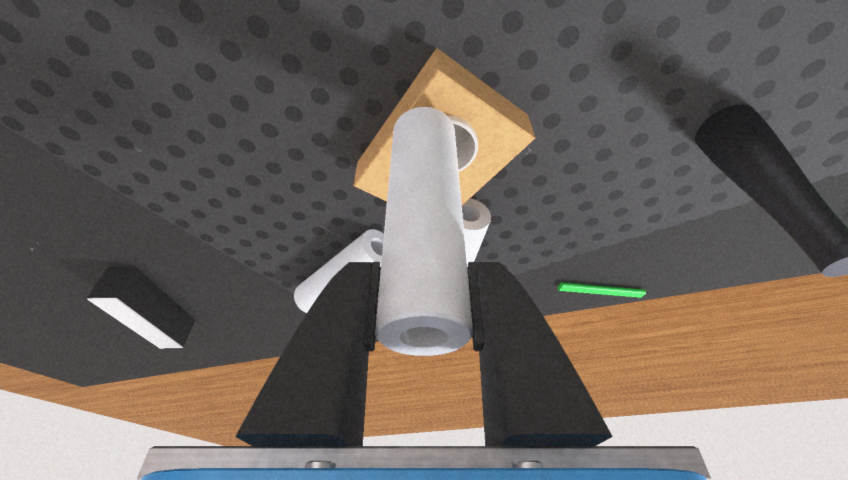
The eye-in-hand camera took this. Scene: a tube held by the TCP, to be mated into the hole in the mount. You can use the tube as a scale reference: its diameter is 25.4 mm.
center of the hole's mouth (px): [444, 149]
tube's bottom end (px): [424, 135]
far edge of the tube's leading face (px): [425, 159]
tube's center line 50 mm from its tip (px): [424, 226]
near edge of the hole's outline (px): [444, 123]
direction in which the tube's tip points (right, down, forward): [0.00, -0.77, 0.63]

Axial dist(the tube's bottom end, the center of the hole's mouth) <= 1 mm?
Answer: no
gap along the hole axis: 5.6 mm
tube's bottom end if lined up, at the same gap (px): [445, 157]
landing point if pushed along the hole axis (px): [424, 127]

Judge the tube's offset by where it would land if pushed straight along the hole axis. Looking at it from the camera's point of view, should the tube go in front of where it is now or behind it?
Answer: behind

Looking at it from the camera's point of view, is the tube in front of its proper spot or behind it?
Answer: front

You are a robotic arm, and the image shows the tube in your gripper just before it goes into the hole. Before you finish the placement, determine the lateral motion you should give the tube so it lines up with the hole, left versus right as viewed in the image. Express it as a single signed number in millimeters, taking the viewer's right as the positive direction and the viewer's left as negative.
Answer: +8.6 mm

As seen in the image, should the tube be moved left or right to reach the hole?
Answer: Right
